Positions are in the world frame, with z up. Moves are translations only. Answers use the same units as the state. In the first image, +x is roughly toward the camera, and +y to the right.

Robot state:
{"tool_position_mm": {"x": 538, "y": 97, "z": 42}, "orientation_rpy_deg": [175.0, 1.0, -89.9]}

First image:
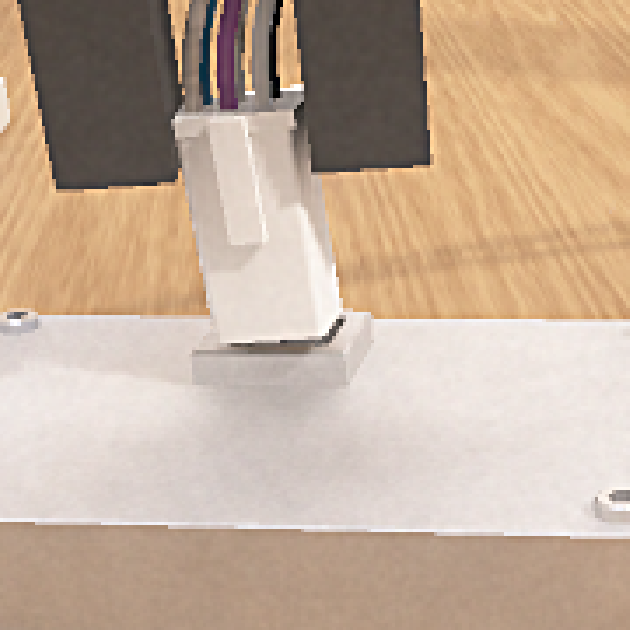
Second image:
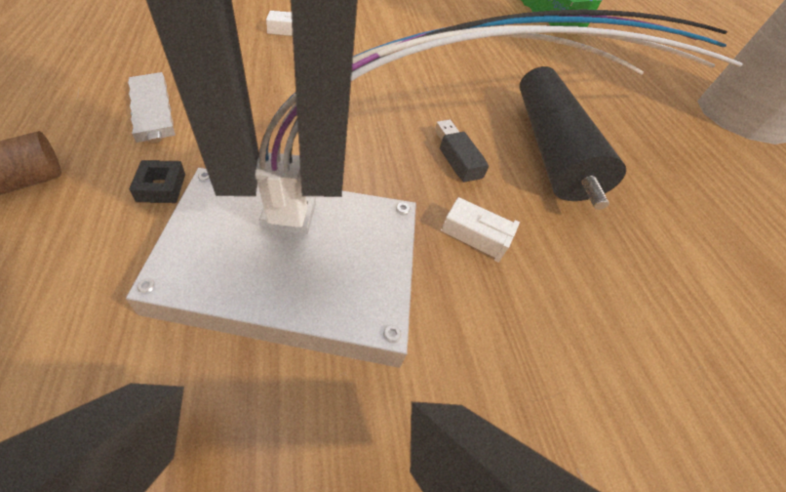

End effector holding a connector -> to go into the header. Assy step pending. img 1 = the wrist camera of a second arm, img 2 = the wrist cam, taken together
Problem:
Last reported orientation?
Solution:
[175.0, 1.0, -89.9]

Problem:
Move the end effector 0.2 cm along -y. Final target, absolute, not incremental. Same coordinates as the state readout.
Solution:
{"x": 538, "y": 95, "z": 42}
